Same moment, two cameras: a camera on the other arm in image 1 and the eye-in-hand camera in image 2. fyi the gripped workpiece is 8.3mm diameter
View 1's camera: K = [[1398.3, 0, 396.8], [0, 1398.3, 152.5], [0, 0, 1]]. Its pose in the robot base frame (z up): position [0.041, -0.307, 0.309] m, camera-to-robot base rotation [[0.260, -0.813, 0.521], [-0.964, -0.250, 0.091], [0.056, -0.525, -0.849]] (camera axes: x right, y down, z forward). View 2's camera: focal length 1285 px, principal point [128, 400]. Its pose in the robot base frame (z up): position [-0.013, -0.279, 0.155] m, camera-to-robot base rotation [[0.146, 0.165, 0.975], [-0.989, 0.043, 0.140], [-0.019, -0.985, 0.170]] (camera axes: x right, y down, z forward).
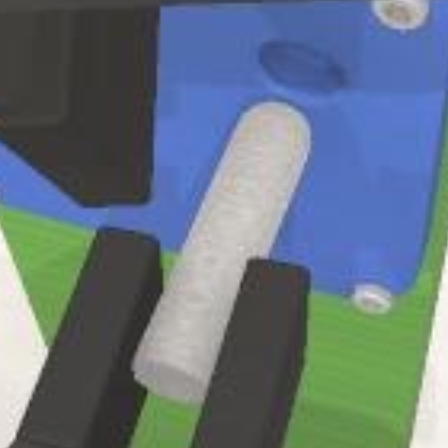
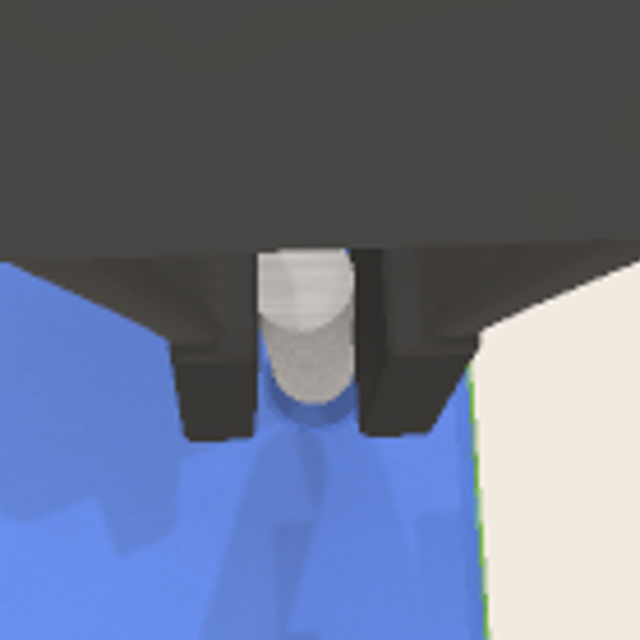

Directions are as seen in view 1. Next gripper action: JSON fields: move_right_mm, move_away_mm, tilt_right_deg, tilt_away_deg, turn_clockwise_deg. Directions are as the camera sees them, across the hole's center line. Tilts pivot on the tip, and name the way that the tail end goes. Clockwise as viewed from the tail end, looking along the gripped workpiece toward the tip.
{"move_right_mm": 0.1, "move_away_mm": -0.1, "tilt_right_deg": 2, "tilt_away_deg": 1, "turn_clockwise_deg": 0}
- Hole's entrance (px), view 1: [299, 74]
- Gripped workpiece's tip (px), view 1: [285, 110]
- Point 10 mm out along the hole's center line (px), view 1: [272, 147]
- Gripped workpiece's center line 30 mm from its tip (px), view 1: [185, 347]
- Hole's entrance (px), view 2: [315, 379]
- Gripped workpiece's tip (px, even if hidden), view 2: [314, 371]
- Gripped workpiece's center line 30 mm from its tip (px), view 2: [303, 293]
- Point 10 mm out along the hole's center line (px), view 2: [315, 362]
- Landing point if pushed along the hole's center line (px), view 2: [315, 380]
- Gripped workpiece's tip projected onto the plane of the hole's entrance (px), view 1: [298, 74]

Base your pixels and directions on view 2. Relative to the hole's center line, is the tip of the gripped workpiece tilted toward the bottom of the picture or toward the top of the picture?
Down

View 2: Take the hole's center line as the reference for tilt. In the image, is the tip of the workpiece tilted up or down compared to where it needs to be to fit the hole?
down
